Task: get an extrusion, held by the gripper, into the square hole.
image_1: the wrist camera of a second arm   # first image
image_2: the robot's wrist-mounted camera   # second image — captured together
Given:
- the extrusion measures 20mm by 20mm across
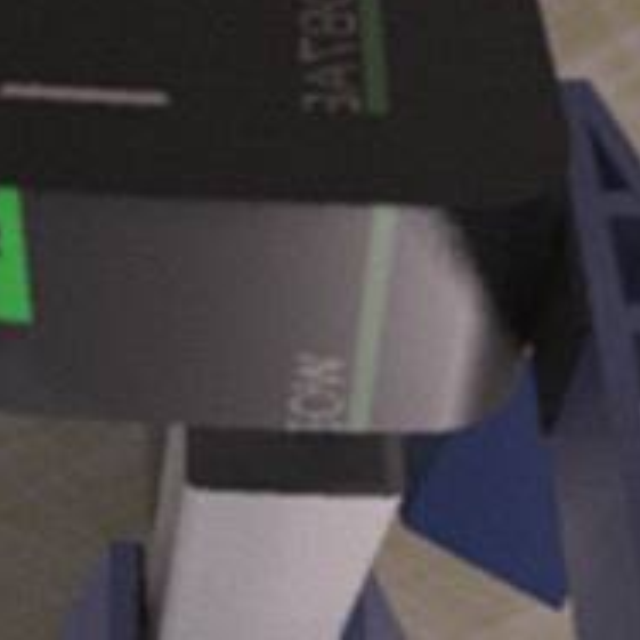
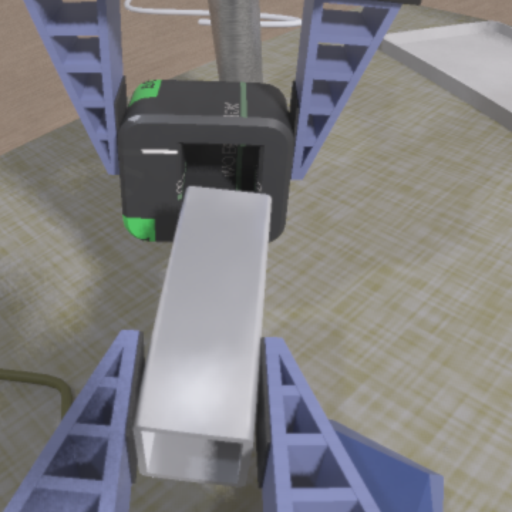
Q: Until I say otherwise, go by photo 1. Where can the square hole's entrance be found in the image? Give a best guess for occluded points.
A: [279, 269]
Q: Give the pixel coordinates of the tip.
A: [292, 402]
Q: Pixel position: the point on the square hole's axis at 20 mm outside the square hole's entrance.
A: [270, 411]
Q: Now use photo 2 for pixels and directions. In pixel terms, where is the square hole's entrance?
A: [219, 181]
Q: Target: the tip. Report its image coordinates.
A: [226, 222]
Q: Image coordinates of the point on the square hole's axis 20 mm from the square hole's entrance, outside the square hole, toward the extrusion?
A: [218, 224]
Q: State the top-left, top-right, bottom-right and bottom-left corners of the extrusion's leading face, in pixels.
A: [185, 185], [272, 195], [263, 256], [184, 247]
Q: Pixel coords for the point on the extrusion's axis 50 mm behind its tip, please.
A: [200, 401]
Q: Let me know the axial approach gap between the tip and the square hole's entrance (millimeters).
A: 18.8 mm
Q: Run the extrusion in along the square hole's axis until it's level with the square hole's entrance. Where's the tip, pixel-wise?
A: [227, 182]
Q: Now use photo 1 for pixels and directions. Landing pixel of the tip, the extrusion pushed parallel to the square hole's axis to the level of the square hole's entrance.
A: [302, 268]
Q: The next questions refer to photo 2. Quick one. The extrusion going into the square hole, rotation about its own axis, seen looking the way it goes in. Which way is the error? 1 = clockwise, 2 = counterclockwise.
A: 1
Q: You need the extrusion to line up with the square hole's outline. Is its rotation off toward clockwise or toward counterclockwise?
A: It's off toward clockwise.
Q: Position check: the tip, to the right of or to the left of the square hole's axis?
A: right
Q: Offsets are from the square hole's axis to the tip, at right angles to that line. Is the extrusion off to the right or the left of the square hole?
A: It's off to the right.
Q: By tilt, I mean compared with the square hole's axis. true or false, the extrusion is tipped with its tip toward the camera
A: true
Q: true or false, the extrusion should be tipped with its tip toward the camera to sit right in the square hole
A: false
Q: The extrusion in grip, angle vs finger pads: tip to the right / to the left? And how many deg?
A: right, 5°
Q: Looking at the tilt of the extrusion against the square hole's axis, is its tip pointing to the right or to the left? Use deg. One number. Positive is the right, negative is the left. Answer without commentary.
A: 5
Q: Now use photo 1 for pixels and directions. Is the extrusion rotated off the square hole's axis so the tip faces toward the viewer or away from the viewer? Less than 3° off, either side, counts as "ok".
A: toward
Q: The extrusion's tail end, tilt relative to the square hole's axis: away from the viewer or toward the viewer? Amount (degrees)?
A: away, 7°
